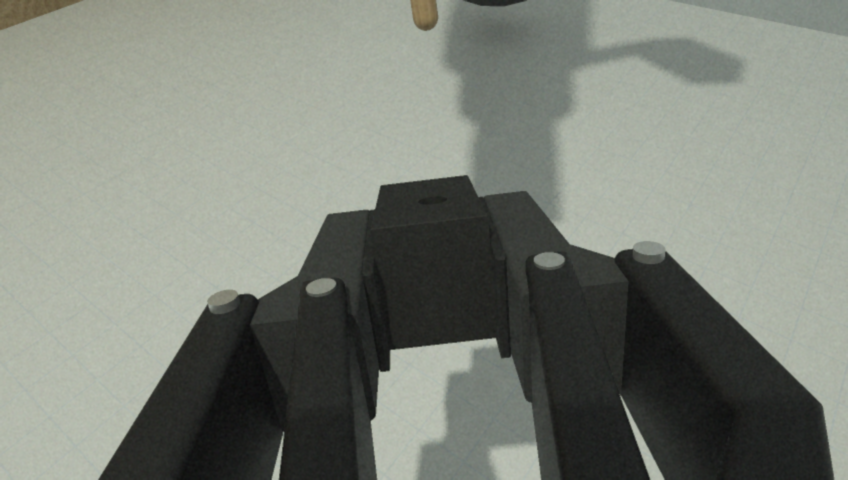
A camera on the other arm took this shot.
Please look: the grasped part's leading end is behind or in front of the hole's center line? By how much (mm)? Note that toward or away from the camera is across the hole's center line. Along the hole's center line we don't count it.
behind, 0.4 mm
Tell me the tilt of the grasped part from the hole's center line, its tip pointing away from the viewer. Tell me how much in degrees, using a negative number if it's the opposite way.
3
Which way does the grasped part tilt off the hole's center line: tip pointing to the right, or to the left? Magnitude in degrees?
right, 2°
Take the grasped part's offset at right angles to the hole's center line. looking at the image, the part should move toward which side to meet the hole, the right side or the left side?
the left side
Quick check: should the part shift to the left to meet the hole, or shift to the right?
It should shift to the left.
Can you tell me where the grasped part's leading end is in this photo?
[427, 30]
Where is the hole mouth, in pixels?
[432, 200]
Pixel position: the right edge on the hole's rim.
[447, 198]
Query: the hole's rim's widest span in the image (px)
29 px
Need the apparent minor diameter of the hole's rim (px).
7 px
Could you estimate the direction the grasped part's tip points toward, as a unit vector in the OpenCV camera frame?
[0.15, 0.92, 0.37]
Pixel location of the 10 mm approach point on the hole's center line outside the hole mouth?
[427, 150]
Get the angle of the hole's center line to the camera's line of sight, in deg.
75°
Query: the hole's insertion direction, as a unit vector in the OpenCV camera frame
[0.11, 0.94, 0.32]
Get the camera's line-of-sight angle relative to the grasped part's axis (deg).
89°
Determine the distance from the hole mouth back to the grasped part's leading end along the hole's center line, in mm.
31.4 mm
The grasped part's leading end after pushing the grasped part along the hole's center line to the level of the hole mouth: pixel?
[445, 198]
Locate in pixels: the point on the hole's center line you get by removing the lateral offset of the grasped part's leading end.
[413, 32]
